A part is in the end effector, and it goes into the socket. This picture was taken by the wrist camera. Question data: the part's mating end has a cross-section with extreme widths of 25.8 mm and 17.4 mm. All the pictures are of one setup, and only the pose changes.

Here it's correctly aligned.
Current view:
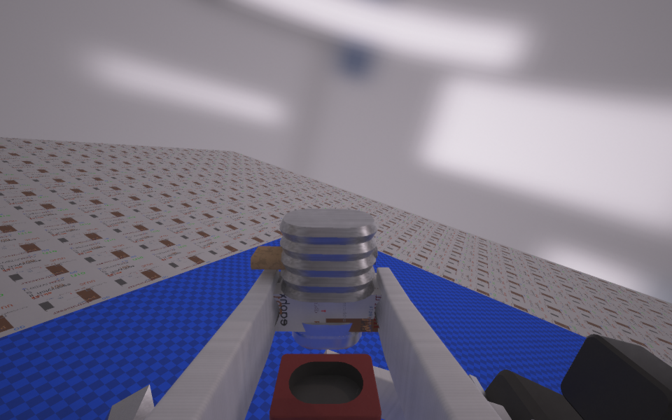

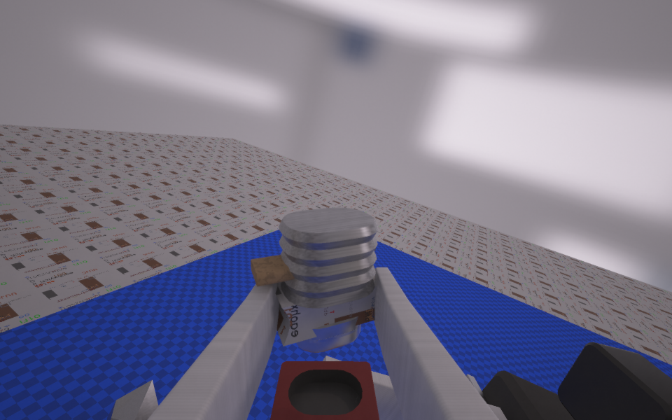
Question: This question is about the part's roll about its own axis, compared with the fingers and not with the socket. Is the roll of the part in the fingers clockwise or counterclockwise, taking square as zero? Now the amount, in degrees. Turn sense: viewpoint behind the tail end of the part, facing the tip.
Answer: counterclockwise, 23°

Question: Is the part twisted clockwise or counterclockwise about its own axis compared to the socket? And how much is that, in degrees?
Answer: counterclockwise, 23°

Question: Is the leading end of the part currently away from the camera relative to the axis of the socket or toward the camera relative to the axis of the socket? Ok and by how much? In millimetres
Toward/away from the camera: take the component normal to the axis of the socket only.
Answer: away, 1.9 mm
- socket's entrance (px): (325, 390)
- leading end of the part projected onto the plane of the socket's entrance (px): (326, 386)

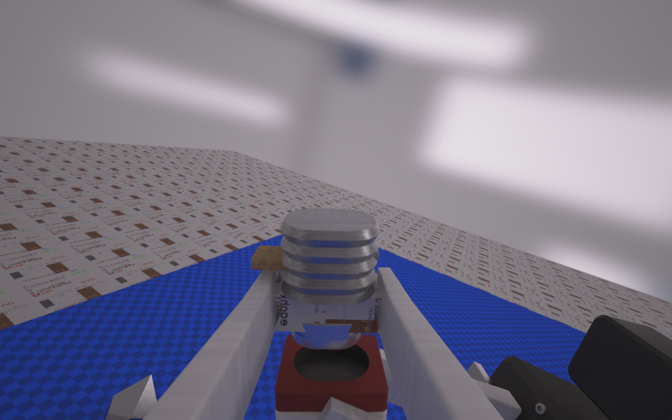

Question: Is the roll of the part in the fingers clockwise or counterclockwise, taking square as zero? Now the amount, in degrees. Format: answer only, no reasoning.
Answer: 0°

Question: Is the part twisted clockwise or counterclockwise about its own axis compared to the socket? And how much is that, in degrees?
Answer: 0°

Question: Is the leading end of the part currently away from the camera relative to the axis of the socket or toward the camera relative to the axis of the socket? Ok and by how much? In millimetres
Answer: toward, 0.1 mm
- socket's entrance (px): (331, 359)
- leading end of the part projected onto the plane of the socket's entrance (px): (326, 359)

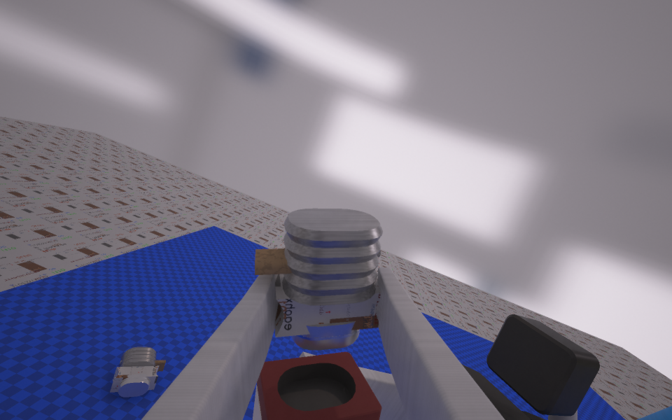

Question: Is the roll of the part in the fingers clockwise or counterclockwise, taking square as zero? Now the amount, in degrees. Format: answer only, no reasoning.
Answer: counterclockwise, 12°

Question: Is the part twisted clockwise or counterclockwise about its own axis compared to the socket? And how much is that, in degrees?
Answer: clockwise, 7°

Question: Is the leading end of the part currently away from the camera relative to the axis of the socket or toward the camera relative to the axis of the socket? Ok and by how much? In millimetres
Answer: away, 6.3 mm
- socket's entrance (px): (317, 384)
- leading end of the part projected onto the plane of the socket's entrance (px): (318, 371)
